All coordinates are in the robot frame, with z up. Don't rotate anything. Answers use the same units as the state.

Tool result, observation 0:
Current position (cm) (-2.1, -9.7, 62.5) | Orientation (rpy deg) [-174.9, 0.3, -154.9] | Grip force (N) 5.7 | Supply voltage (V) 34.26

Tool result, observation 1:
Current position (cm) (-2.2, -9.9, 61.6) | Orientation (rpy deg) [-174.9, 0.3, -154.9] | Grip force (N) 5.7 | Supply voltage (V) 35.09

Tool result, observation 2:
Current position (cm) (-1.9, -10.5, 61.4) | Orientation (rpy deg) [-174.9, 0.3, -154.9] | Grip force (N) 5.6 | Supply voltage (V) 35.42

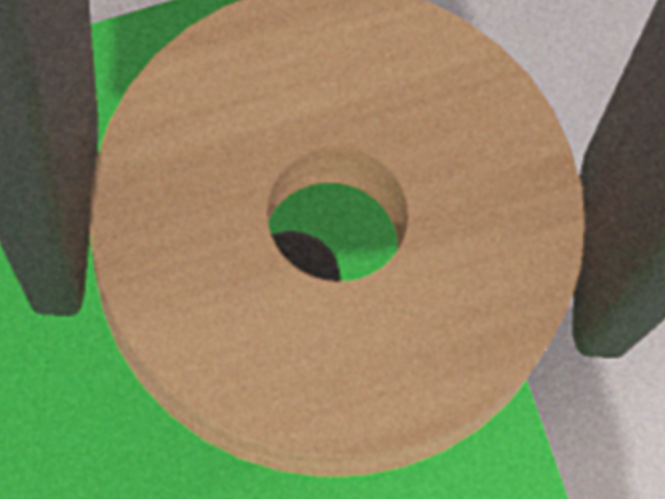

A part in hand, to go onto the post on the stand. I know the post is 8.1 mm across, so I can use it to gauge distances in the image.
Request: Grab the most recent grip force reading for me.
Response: 5.6 N
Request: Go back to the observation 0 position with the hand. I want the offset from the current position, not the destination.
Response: (-0.2, 0.8, 1.1)
